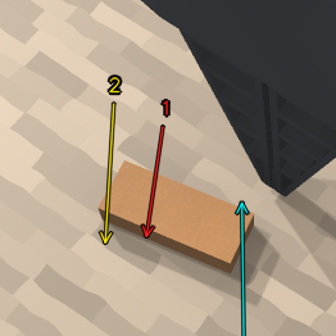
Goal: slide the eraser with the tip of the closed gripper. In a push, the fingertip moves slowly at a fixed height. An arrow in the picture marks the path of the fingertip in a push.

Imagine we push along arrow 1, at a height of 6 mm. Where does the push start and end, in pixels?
From [162, 126] to [146, 236]

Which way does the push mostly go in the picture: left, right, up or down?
down

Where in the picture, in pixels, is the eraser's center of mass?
[177, 216]

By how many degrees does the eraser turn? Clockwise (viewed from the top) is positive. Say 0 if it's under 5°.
-47
